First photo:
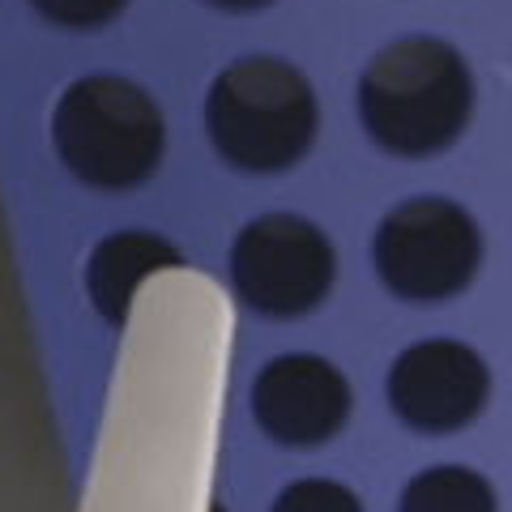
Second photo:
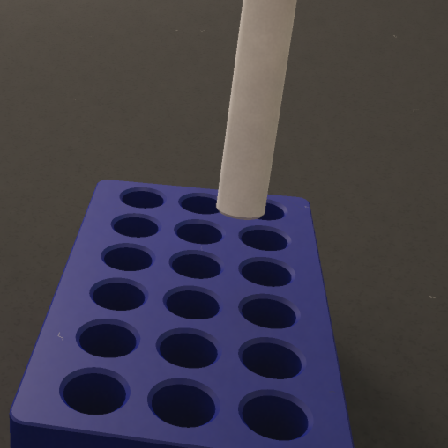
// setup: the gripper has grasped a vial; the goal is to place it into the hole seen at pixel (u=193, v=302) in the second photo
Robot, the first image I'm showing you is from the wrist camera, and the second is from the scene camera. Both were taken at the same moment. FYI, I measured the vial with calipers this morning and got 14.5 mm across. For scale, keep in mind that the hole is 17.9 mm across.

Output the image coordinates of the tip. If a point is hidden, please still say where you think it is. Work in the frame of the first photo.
[183, 310]
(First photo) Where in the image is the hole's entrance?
[279, 267]
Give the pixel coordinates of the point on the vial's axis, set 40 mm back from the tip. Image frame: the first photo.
[152, 469]
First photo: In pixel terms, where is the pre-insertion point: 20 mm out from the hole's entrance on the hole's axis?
[275, 310]
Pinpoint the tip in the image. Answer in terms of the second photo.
[239, 212]
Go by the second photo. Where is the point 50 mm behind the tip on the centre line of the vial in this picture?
[263, 47]
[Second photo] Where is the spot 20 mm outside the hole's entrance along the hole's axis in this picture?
[197, 250]
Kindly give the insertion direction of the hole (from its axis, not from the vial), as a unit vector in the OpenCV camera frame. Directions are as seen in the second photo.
[-0.02, 0.90, 0.43]
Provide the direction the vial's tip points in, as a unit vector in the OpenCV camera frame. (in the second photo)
[-0.07, 0.95, 0.31]
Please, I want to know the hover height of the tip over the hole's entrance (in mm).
40.2 mm
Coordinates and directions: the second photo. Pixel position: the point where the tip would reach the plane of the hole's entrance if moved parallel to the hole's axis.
[227, 321]
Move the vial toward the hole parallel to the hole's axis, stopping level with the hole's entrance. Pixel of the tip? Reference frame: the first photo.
[204, 223]
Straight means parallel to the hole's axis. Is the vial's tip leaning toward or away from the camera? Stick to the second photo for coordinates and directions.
It's leaning toward the camera.
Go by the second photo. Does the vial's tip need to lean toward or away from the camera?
It needs to lean away from the camera.
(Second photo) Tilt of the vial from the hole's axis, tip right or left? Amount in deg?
Left, 1.4°
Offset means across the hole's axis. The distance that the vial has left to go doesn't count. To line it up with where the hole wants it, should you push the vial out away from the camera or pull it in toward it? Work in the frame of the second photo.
Push out
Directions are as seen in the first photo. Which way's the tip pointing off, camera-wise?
Toward the camera.
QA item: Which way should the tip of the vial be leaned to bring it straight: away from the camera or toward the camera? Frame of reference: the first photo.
The tip should be leaned 7.6° away from the camera.
